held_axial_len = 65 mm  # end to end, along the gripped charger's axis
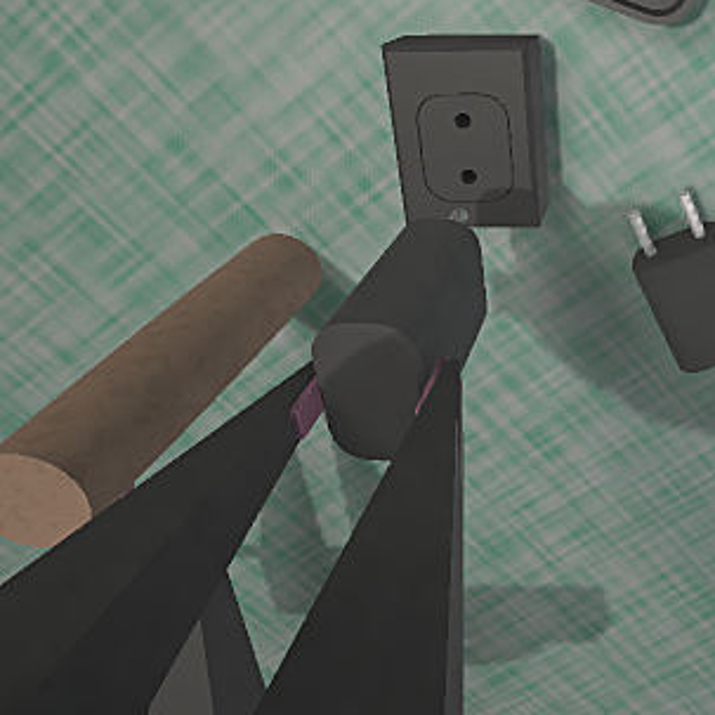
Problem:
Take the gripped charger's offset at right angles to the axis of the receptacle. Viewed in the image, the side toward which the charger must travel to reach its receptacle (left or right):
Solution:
Left
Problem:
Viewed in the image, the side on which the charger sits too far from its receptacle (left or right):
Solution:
Right
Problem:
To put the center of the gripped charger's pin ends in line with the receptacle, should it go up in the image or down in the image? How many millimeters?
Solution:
22 mm up
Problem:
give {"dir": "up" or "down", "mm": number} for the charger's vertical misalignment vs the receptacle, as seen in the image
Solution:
{"dir": "down", "mm": 22}
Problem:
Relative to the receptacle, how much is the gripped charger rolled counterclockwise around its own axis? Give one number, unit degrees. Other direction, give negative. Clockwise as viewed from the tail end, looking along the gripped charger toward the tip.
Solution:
-1
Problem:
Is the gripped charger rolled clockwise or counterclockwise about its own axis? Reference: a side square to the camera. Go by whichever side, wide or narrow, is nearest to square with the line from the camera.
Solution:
Counterclockwise
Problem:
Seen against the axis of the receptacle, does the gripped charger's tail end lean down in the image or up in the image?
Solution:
Down
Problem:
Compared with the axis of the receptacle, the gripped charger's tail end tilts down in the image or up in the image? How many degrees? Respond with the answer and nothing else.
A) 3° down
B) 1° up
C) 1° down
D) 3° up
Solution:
A
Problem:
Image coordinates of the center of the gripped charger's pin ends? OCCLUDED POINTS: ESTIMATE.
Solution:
(464, 242)
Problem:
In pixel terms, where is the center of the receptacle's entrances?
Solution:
(465, 149)
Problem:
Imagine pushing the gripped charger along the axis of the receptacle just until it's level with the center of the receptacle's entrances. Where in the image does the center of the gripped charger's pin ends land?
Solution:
(481, 212)
